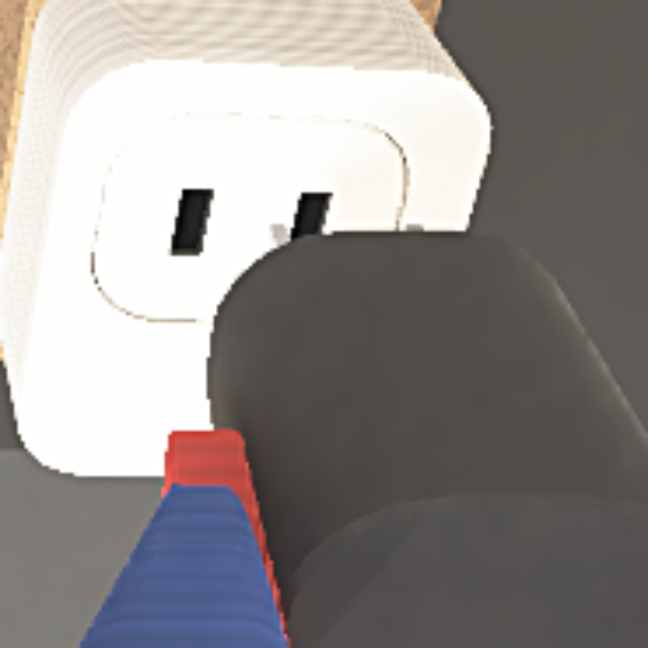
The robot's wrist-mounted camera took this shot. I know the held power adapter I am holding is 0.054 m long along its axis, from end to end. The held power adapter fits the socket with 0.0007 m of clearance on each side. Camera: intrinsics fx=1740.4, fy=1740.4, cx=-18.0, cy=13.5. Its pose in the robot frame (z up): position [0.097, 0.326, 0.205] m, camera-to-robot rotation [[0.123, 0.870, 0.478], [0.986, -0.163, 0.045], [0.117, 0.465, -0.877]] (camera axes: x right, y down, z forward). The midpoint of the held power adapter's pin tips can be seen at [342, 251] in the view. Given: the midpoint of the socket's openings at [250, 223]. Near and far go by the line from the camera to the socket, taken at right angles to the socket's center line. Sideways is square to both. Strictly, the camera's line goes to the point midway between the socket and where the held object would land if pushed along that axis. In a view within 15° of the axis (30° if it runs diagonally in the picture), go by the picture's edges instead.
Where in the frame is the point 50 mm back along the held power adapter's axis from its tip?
[484, 619]

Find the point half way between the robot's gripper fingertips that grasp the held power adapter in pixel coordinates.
[441, 487]

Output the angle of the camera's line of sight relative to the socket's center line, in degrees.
38°

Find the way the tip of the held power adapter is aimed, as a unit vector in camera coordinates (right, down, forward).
[0.00, -0.37, 0.93]

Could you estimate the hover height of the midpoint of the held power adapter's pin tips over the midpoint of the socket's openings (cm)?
1.6 cm

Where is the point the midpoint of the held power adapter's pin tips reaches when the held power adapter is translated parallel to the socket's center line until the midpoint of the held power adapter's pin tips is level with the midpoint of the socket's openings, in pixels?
[294, 157]

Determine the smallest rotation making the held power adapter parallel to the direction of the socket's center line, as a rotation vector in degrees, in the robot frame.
[-6, 7, 0]

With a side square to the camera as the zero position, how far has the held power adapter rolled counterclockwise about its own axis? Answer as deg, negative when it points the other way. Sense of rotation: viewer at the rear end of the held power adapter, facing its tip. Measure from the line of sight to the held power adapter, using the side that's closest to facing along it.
-23

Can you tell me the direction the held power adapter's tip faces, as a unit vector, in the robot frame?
[0.12, 0.10, -0.99]

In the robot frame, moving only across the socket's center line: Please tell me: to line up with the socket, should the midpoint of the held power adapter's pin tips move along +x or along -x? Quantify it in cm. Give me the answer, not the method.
+x, 0.7 cm

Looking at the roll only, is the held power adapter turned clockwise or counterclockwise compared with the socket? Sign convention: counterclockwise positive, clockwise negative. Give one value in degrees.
6

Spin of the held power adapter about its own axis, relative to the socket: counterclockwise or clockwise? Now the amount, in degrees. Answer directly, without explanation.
counterclockwise, 6°

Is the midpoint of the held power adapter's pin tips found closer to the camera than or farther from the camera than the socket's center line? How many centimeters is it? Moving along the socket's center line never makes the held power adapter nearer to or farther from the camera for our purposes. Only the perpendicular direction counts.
closer, 0.5 cm

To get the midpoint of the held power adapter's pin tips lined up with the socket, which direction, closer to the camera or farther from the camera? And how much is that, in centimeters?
farther, 0.5 cm

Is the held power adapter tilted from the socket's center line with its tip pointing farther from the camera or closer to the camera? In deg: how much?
farther, 9°

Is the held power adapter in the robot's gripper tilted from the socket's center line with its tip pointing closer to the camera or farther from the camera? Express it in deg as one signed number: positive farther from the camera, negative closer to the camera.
9

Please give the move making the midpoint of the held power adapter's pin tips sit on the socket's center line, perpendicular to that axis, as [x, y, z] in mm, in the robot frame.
[7.3, -5.0, 0.0]
